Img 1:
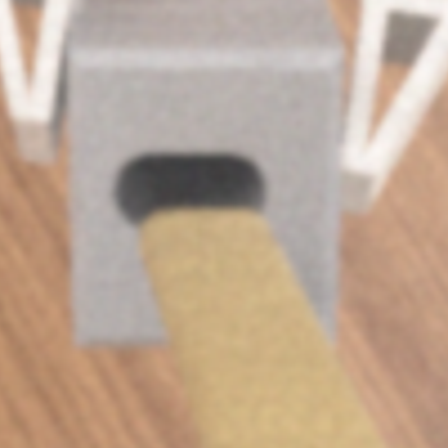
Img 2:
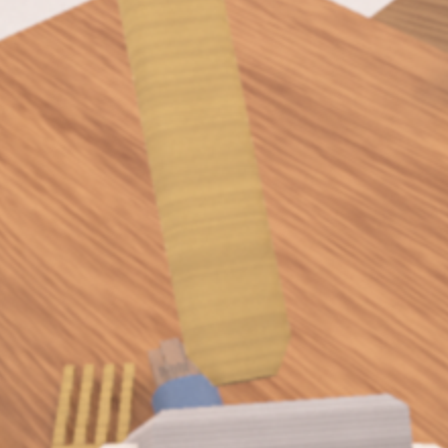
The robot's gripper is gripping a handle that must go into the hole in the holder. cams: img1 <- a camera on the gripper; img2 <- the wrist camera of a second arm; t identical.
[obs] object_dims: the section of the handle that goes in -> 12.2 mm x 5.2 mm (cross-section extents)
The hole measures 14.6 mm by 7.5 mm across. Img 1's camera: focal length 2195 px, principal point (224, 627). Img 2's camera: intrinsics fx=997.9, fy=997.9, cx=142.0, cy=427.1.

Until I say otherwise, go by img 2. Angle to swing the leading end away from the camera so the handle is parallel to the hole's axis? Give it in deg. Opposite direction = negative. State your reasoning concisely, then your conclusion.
Leading end at (245, 380)
30 mm back along its center line: (195, 123)
If it were straight, that would be at (220, 121)
The difference has a component of 3.1 px closer to the camera
At about 3.36 px/mm, that's 3.1 / 3.36 = 0.9 mm
Its tail end leans asin(0.9 / 30) = 2° that way, so its leading end points farther from the camera
=> -2

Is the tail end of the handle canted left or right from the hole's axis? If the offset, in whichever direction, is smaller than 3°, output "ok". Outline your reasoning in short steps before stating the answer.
Leading end at (245, 380)
30 mm back along its center line: (195, 123)
If it were straight, that would be at (220, 121)
The difference has a component of 25.5 px left
At about 8.79 px/mm, that's 25.5 / 8.79 = 2.9 mm
Its tail end leans asin(2.9 / 30) = 6° that way, so its leading end points right
=> Left

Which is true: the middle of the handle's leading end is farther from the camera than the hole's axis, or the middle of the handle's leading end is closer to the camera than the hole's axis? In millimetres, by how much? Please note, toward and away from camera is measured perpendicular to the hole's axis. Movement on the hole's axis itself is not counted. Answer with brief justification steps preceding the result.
Img 2: leading end at (245, 380), hole at (261, 414)
Img 1: leading end at (199, 227), hole at (190, 192)
Let g be the gap along the axis, d the offset away from img 2's camera, and s the offset to the right in img 2
s ≈ -1.4 mm
In img 2 it looks 3.9 mm out along the axis: 1.0 g - 0.09 d = 3.9
In img 1 it looks 3.2 mm out along the axis: 0.26 g + 0.93 d - 0.27 s = 3.2
Solving: g = 4.1 mm, d = 1.9 mm
=> Farther, 1.9 mm
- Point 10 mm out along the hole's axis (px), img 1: (190, 221)
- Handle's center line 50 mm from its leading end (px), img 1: (277, 413)
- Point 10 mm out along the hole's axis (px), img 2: (253, 324)
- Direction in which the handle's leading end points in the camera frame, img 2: [0.18, 0.98, -0.07]
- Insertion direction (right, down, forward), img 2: [0.09, 0.99, -0.09]
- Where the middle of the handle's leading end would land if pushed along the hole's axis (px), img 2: (249, 416)
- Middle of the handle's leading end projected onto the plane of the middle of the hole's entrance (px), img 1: (199, 215)

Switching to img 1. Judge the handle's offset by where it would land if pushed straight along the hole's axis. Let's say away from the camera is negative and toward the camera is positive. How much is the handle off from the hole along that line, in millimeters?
-2.2 mm

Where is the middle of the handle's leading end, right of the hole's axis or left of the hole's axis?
Right

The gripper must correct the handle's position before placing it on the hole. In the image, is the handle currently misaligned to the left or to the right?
To the right
